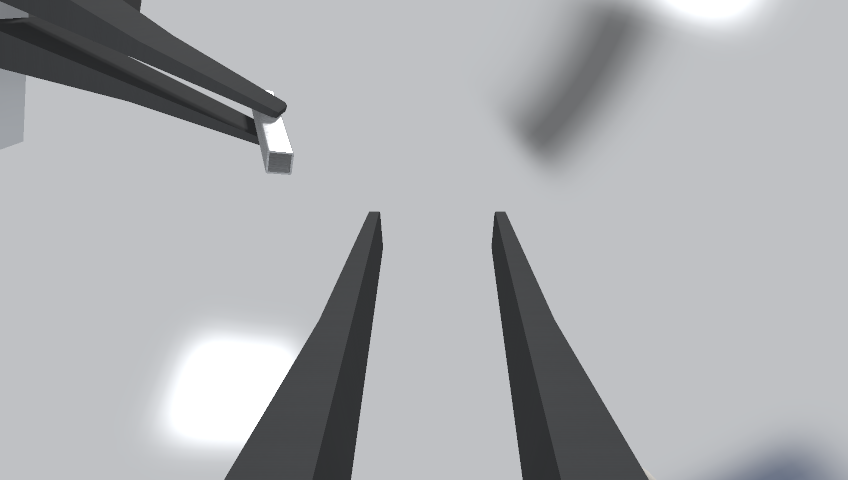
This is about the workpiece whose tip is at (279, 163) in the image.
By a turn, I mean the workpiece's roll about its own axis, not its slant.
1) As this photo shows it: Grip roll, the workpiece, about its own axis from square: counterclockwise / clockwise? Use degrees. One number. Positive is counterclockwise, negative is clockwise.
11
